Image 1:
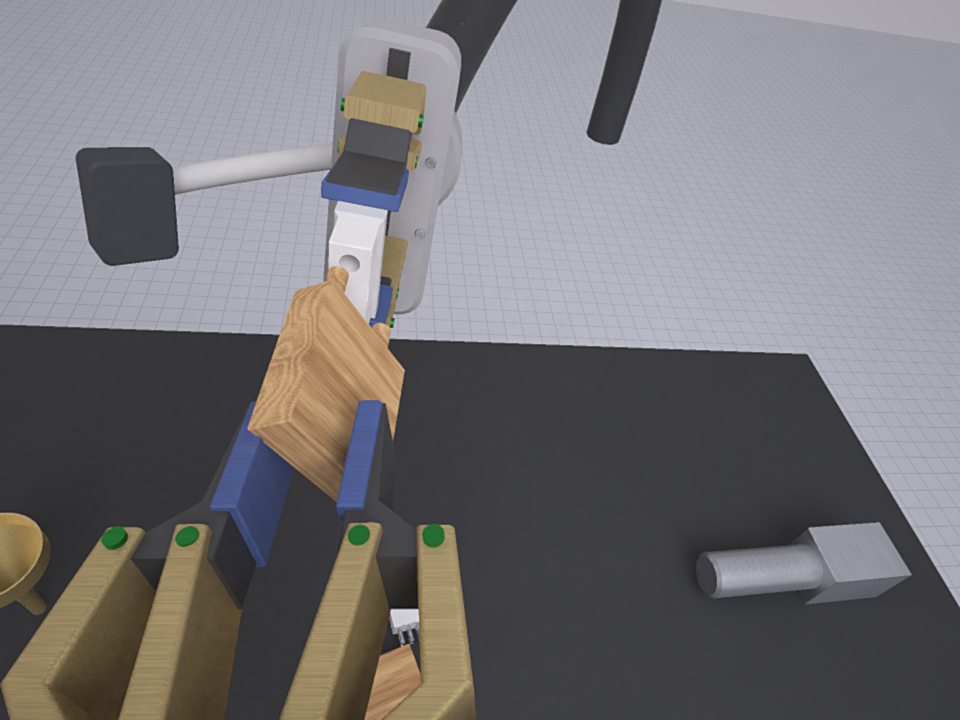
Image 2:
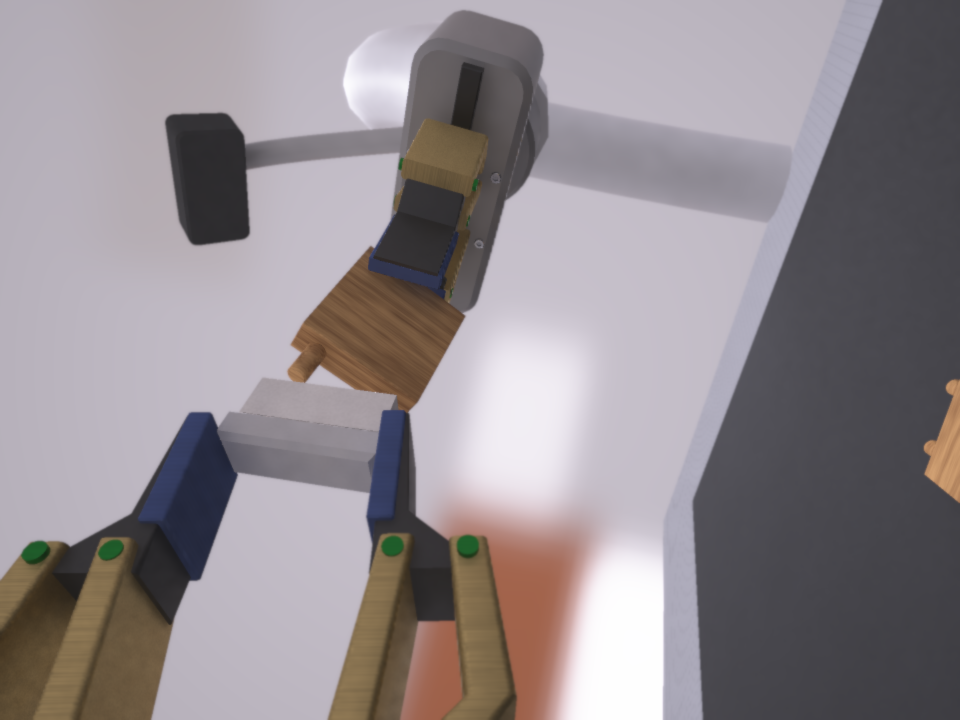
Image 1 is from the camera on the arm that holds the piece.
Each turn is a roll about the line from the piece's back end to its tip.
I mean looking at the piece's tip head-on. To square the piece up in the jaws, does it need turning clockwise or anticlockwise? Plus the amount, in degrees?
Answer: 21° anticlockwise
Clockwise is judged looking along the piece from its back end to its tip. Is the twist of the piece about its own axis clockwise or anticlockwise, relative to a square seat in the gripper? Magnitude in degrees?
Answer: 21° anticlockwise
